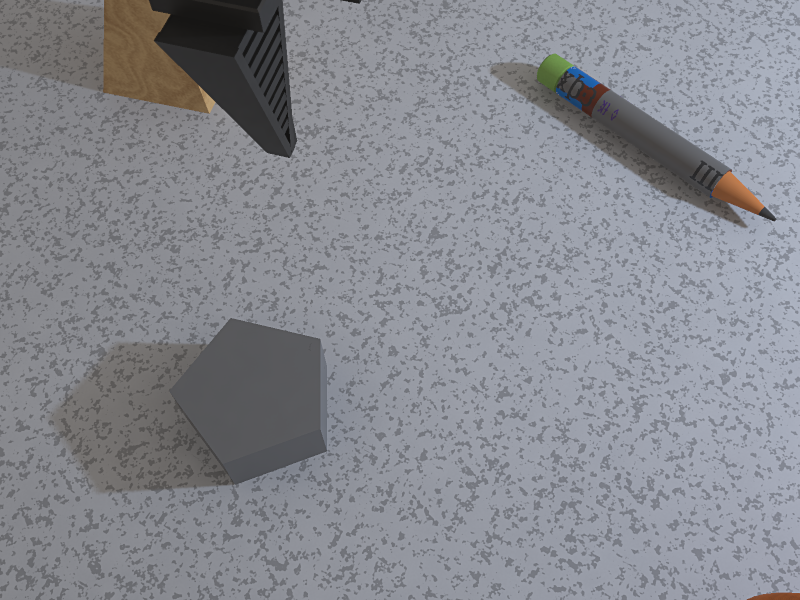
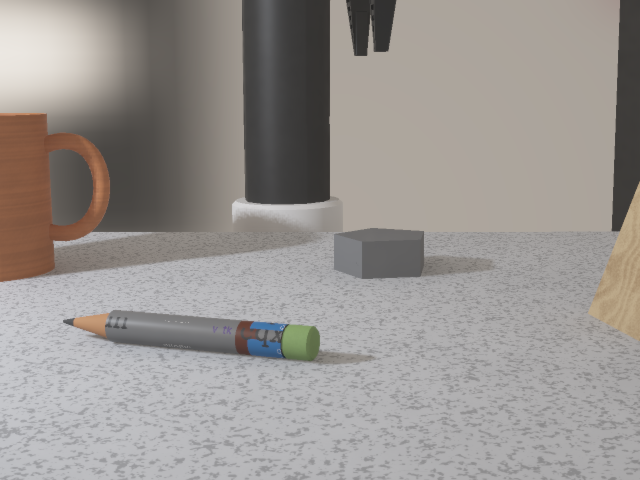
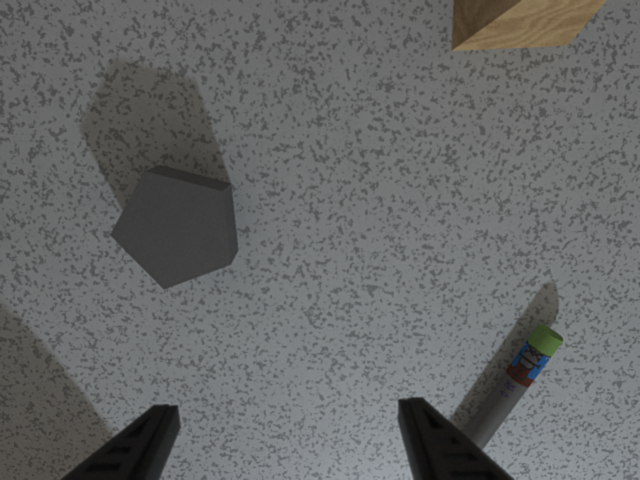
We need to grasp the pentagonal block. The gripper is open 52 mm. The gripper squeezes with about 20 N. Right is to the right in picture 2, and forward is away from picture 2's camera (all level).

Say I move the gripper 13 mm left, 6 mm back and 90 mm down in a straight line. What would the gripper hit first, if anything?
Nothing
